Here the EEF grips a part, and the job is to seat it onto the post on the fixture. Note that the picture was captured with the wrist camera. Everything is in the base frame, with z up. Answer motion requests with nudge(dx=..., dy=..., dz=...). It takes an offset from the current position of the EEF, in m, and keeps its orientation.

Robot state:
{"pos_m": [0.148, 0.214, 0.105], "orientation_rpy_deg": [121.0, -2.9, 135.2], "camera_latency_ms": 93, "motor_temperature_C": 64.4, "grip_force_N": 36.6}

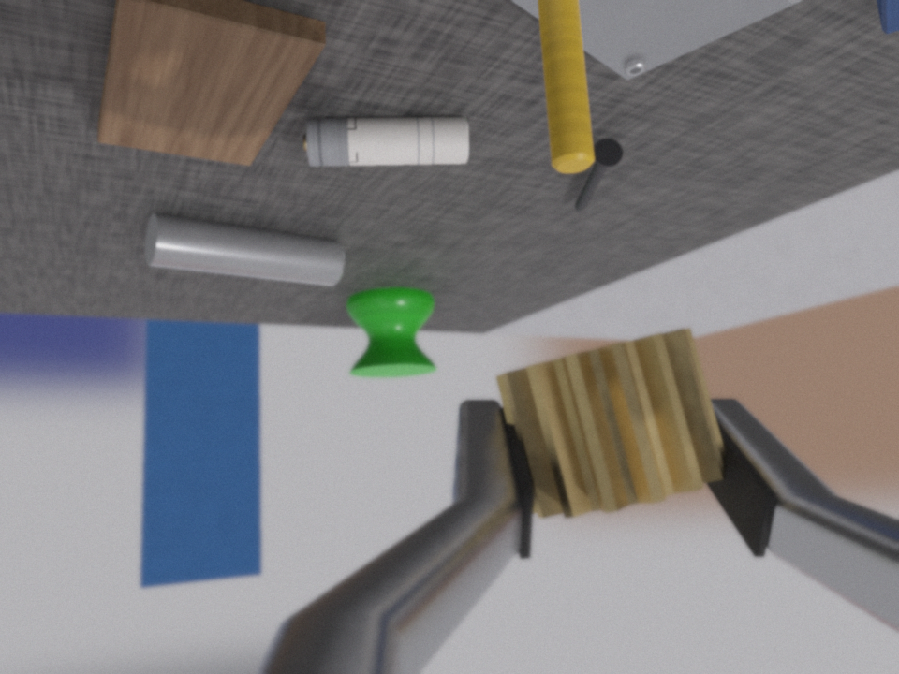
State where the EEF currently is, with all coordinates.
[0.148, 0.214, 0.105]

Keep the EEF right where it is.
nudge(dx=0.000, dy=0.000, dz=0.000)

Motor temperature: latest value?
64.4 C
